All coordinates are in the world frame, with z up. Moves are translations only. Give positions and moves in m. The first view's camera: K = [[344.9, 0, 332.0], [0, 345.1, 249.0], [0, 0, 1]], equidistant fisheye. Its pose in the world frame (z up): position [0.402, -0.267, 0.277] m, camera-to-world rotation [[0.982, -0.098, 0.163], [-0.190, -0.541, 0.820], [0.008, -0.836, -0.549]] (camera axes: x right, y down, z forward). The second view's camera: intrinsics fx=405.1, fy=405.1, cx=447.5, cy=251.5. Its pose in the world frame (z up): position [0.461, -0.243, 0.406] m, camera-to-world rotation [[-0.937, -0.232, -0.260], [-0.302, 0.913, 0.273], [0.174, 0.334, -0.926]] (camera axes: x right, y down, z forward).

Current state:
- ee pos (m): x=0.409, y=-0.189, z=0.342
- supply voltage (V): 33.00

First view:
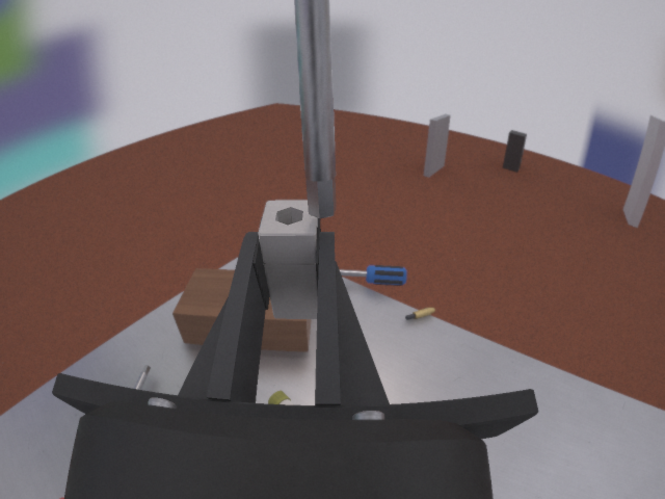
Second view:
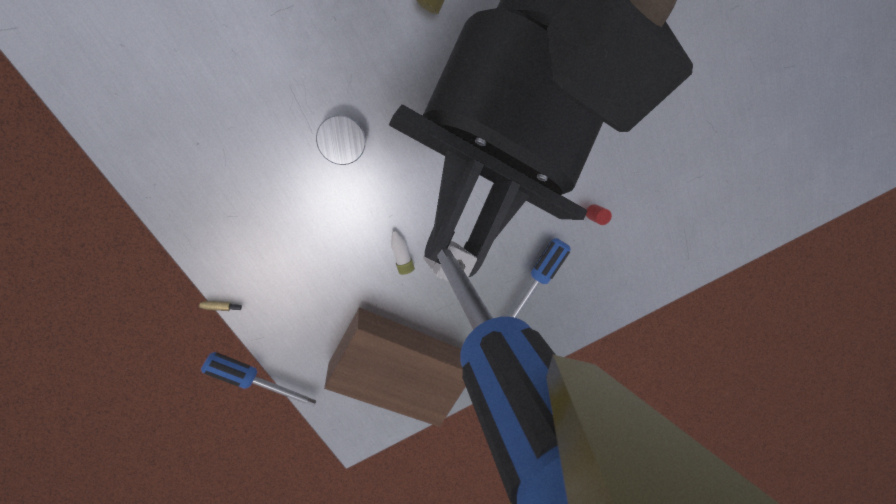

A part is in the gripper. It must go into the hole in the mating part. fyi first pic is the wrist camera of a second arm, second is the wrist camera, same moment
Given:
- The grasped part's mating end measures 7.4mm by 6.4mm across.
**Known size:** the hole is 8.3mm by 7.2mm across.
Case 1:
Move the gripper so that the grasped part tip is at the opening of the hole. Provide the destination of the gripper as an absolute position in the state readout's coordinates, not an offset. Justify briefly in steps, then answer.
Now at x=0.409, y=-0.189, z=0.342
Move by x=-0.008, y=0.005, z=-0.002
x: 0.409 - 0.008 = 0.401
y: -0.189 + 0.005 = -0.184
z: 0.342 - 0.002 = 0.340
Final answer: x=0.401, y=-0.184, z=0.340
